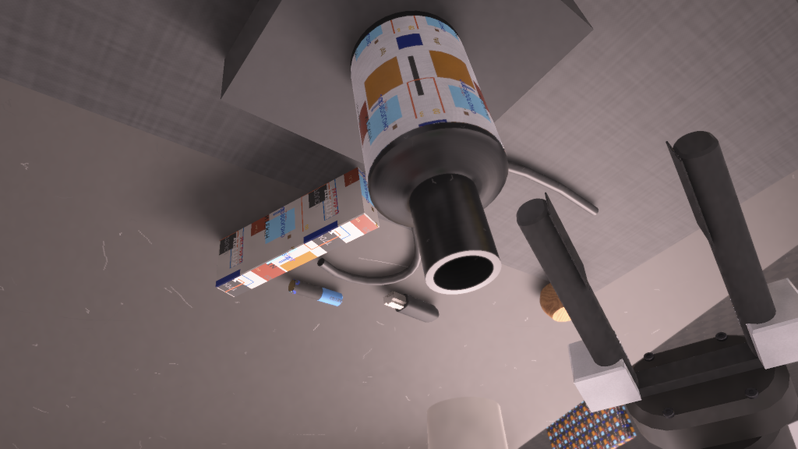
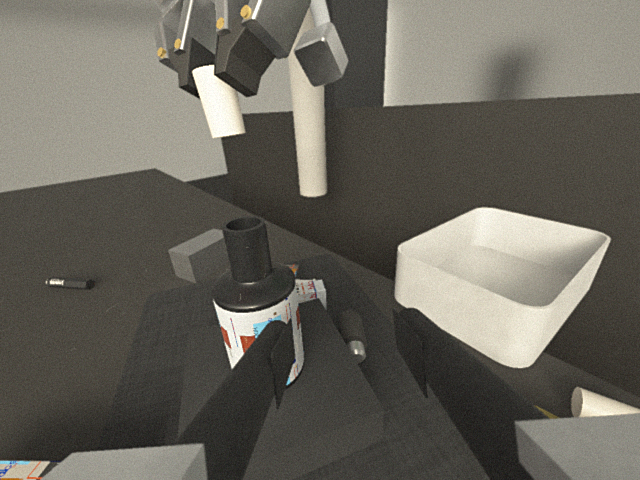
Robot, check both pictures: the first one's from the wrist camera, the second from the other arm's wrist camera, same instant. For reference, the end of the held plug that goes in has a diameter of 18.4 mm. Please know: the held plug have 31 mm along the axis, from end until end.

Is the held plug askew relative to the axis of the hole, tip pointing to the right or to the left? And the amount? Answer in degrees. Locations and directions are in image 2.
right, 4.1 degrees

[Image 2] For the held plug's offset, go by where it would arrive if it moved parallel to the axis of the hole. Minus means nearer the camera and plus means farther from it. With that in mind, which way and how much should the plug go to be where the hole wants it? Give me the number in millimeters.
-15.8 mm

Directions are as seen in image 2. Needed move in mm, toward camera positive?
15.8 mm

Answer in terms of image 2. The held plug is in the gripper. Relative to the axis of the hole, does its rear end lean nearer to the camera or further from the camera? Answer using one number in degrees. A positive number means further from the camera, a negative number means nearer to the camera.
+4.7

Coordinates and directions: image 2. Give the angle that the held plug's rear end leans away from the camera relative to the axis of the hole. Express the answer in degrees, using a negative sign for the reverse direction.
+4.7
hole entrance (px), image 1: (463, 273)
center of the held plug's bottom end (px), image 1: (463, 410)
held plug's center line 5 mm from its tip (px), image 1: (465, 431)
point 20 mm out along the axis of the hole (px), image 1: (479, 331)
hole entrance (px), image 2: (243, 223)
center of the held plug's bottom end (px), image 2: (229, 135)
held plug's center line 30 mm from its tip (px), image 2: (213, 71)
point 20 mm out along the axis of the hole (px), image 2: (237, 188)
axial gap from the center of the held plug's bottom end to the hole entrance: 45.0 mm
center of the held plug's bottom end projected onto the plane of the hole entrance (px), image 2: (243, 214)
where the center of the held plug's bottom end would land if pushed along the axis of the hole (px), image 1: (428, 257)

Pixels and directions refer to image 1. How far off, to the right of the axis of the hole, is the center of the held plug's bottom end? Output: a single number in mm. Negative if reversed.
-8.9

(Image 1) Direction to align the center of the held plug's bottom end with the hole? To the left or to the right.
right
